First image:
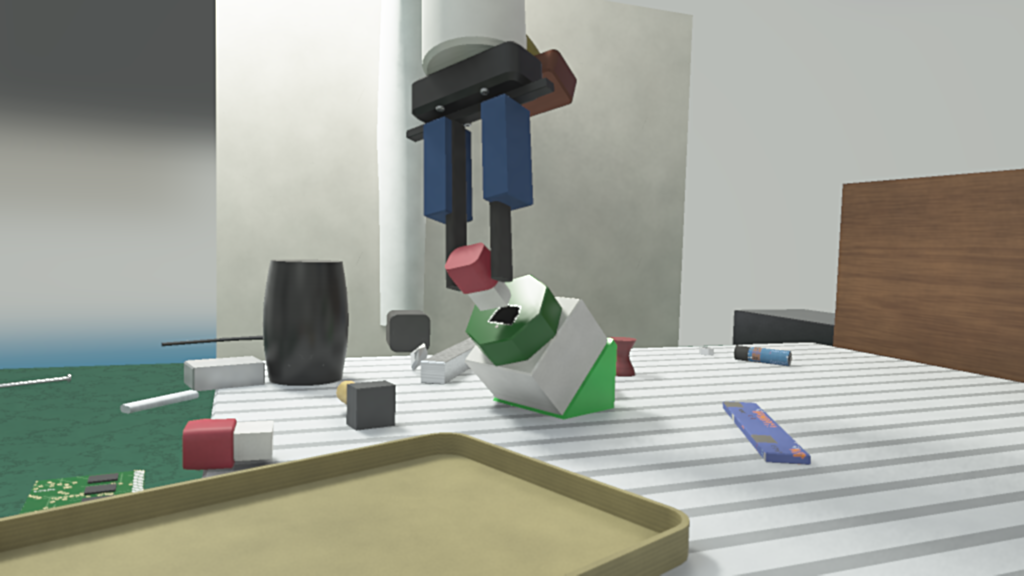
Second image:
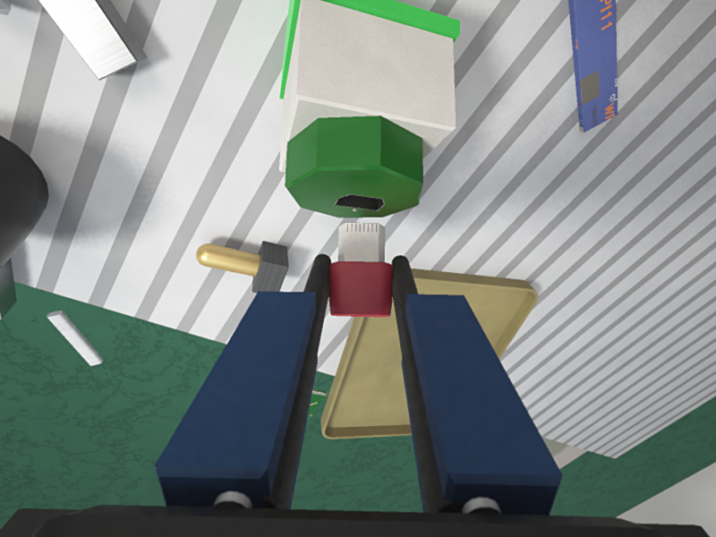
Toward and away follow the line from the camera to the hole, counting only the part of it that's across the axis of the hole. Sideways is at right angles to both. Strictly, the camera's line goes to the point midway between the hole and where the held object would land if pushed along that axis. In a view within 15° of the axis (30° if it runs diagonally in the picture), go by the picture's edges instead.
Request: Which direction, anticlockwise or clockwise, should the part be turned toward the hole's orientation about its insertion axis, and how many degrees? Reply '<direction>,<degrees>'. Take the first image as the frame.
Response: clockwise,18
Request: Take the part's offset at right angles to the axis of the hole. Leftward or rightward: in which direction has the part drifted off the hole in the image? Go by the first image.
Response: Rightward
